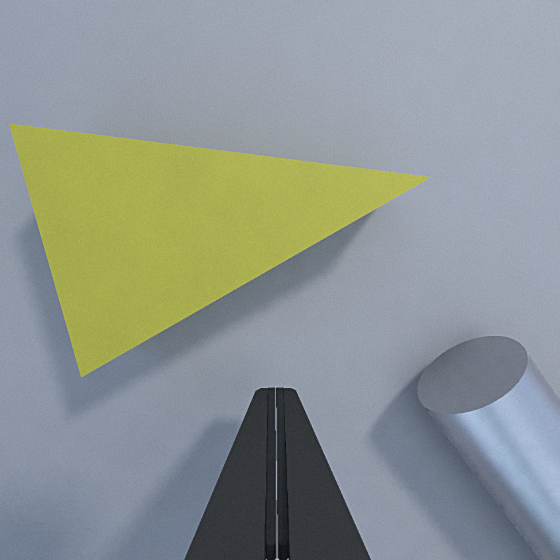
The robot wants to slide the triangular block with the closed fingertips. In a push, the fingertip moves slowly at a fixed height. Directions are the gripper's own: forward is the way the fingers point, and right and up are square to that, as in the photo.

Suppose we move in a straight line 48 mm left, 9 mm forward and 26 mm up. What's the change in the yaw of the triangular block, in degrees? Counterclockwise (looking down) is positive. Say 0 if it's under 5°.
-21
